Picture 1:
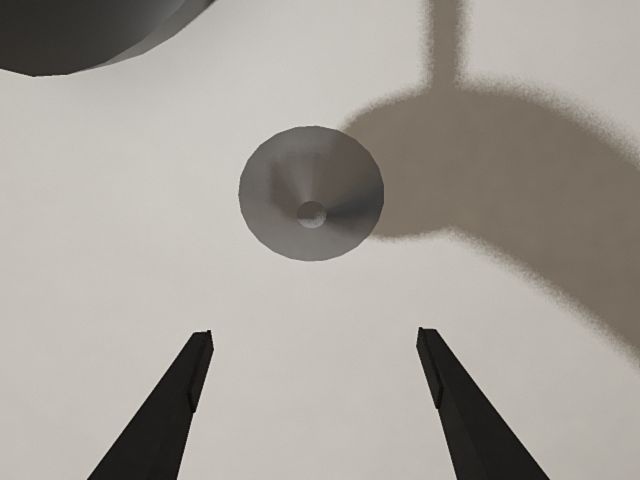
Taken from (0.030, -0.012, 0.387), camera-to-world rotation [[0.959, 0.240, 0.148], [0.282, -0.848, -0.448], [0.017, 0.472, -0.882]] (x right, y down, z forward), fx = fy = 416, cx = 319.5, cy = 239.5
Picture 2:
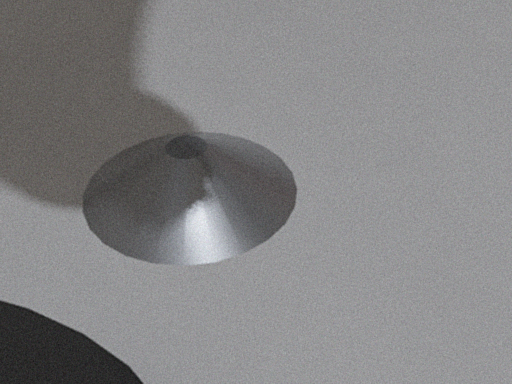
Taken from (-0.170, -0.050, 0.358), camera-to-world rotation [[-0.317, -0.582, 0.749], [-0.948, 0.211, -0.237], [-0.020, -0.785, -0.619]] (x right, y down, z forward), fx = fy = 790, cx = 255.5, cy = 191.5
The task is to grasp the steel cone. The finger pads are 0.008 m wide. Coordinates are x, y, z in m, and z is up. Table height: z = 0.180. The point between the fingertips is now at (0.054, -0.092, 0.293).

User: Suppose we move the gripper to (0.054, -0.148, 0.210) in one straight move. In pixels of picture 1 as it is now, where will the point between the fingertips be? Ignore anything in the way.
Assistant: (284, 311)

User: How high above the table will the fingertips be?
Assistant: 0.030 m

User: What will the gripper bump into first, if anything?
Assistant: Nothing
